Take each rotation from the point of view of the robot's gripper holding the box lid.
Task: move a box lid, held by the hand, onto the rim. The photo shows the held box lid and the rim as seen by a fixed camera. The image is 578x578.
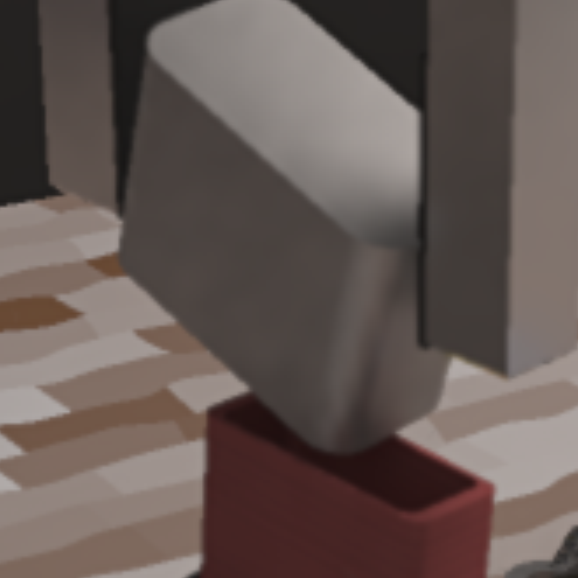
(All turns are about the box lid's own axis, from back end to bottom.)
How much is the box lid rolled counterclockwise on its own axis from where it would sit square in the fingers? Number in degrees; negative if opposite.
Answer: -1.8
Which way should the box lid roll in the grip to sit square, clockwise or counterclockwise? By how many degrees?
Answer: Counterclockwise, 1.8°
